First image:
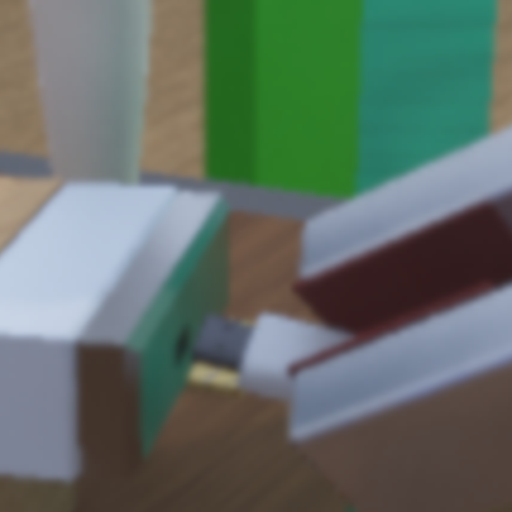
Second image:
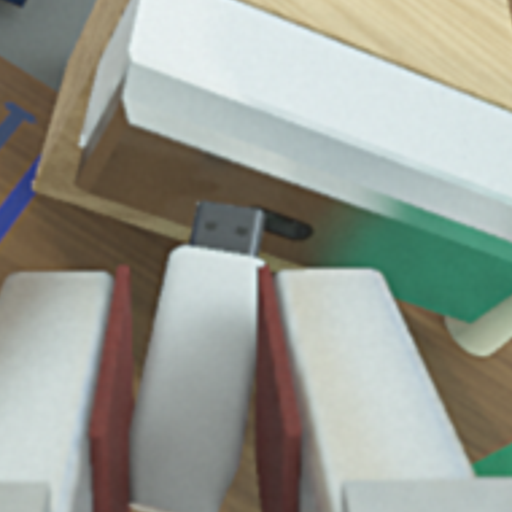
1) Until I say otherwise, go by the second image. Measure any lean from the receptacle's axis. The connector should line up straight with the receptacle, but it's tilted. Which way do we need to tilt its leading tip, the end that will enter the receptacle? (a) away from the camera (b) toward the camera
a
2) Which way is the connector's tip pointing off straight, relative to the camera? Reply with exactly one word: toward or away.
toward
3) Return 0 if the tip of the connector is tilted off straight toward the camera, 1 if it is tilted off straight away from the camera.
0
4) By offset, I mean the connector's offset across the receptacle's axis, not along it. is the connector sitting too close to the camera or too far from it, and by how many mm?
too close to the camera, 8 mm
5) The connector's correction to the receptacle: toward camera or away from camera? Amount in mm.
Away from camera, 8 mm.
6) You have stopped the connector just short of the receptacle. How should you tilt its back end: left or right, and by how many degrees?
Right, 6°
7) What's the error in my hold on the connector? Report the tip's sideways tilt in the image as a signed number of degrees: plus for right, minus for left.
6°
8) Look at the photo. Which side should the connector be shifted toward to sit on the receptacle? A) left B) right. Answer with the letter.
B
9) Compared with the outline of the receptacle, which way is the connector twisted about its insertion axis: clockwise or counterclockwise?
It's twisted counterclockwise.
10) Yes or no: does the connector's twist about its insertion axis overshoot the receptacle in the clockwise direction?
No
